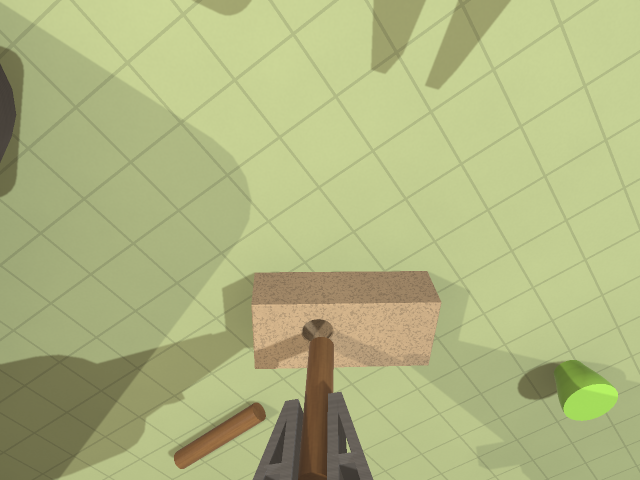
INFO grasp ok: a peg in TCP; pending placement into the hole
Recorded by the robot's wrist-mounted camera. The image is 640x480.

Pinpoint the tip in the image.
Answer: (321, 346)
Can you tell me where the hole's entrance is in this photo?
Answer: (317, 331)
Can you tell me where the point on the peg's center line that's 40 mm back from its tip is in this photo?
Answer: (315, 465)
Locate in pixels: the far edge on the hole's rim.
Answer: (318, 343)
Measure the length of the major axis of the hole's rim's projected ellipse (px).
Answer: 30 px
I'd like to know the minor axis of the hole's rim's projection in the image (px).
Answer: 23 px
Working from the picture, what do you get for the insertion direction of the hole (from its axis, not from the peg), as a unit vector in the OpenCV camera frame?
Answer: [-0.06, -0.51, 0.86]
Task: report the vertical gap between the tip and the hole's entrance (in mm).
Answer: 5.1 mm
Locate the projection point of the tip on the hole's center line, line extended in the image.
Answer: (318, 343)
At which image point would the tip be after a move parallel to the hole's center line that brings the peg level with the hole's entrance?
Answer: (320, 335)
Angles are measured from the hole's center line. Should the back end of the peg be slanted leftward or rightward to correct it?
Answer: It should be slanted rightward.
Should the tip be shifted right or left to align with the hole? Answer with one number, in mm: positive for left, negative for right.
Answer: +0.9
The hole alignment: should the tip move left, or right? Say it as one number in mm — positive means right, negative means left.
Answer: -0.9
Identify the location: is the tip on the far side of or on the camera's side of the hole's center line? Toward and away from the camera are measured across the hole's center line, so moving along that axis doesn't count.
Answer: Far side
